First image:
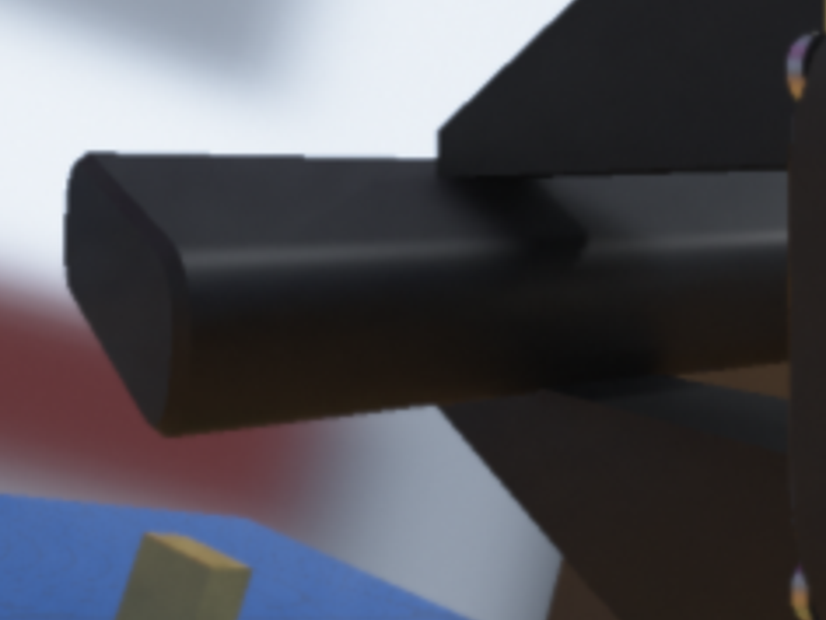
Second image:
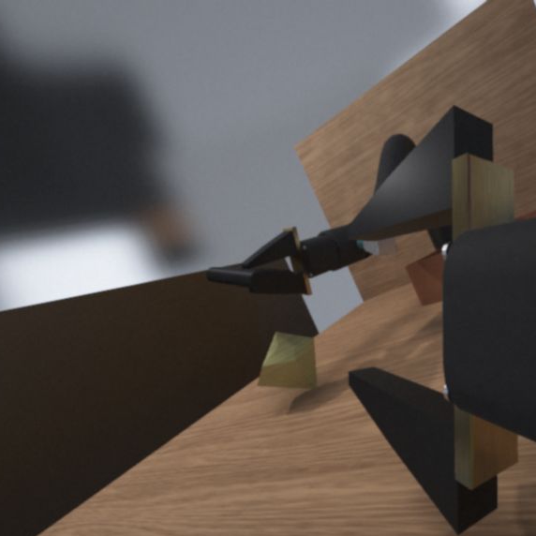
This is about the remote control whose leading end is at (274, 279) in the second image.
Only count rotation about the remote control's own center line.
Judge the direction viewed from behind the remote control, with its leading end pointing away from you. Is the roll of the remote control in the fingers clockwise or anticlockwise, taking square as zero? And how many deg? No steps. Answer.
16° anticlockwise
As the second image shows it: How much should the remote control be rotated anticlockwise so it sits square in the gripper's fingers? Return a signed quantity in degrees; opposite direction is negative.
16
